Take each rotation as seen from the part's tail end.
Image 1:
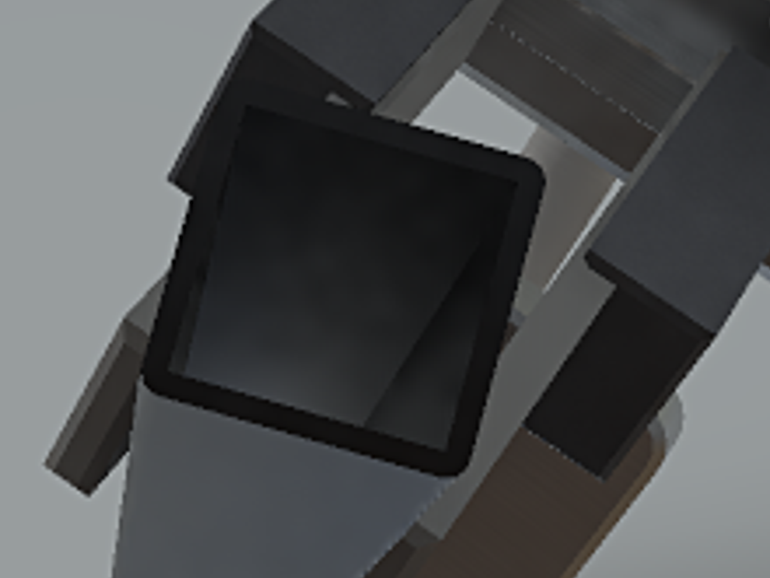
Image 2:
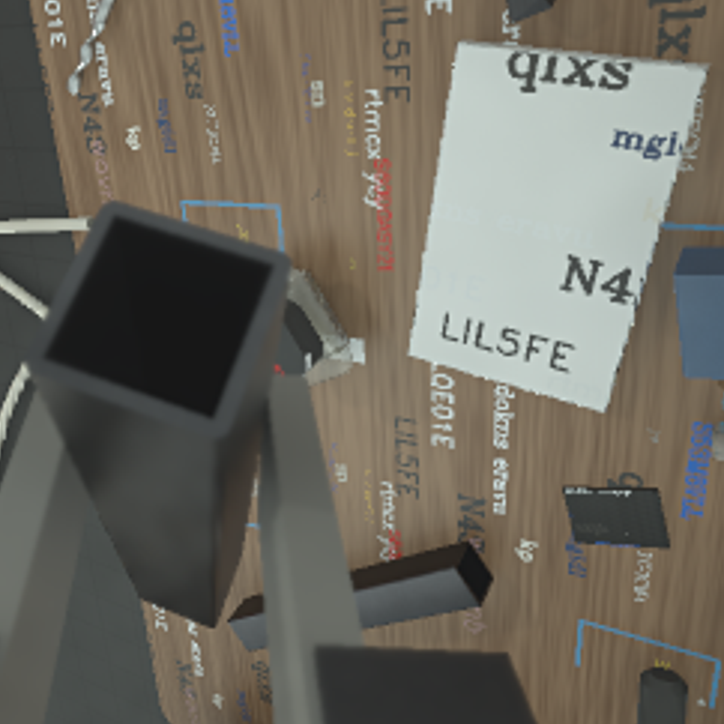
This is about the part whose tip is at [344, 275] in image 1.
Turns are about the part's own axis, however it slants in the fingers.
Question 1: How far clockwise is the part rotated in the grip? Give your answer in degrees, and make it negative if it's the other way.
19

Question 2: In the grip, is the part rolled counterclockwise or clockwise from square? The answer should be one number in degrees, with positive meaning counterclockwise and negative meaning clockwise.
-19
